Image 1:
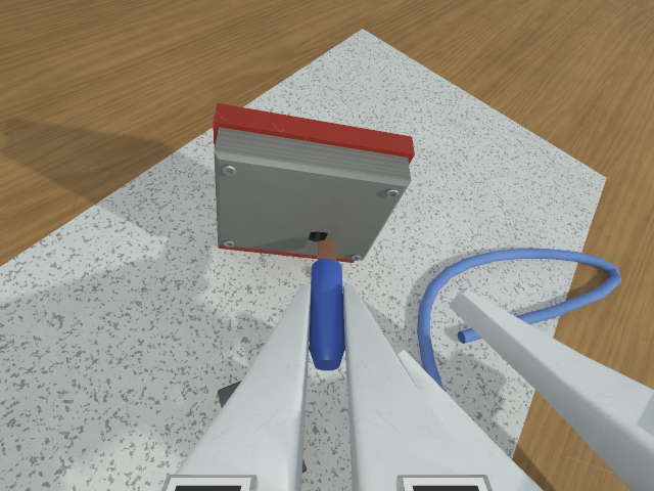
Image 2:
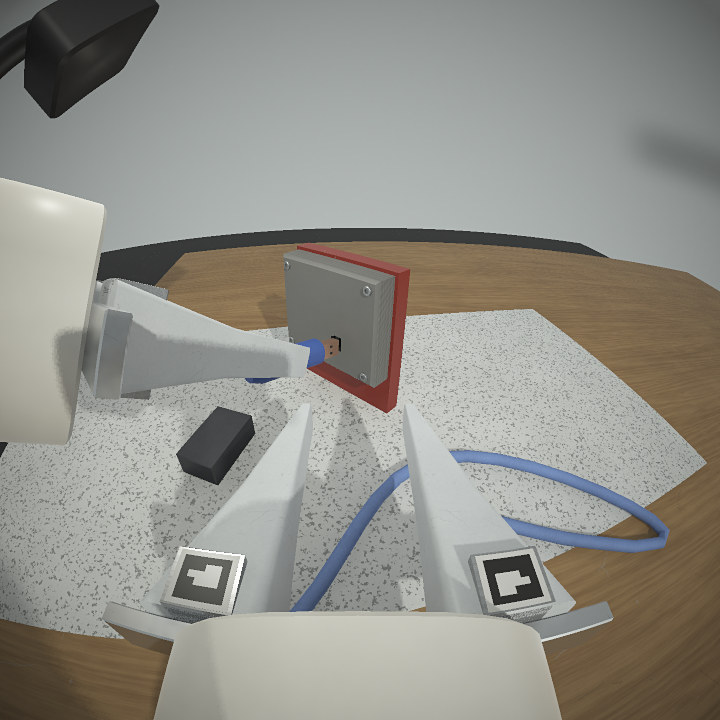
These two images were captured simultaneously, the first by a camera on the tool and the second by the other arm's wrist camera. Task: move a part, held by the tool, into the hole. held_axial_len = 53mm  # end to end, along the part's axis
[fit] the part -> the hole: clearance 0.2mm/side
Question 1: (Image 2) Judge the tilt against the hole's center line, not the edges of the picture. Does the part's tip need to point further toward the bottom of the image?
No

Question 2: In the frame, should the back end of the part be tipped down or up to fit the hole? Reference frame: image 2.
down

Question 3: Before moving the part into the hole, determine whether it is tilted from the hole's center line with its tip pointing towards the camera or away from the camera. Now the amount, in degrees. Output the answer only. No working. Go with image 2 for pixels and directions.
4 degrees away

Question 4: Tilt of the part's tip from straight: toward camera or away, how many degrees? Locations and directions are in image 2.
Away, 4°

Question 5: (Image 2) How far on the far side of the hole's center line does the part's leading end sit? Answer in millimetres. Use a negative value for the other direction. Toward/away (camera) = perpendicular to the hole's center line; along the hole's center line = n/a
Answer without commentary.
-3.9

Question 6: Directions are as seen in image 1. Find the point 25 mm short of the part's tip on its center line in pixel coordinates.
(326, 294)

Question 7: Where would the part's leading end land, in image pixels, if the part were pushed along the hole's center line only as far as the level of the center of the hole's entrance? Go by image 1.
(326, 235)

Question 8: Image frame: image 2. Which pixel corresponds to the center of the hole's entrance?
(335, 342)

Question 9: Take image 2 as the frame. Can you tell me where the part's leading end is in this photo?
(334, 345)

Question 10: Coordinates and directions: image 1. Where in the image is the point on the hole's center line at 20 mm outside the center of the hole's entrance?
(317, 277)

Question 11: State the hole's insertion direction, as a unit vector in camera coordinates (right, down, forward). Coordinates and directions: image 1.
[0.00, -0.85, 0.52]

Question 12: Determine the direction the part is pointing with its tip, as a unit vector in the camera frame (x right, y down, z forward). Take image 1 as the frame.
[-0.01, -0.76, 0.65]

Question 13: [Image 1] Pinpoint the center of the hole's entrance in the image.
(317, 236)

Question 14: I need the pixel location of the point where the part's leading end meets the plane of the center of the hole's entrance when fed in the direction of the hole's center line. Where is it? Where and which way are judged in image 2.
(340, 342)

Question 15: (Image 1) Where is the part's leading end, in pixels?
(326, 245)
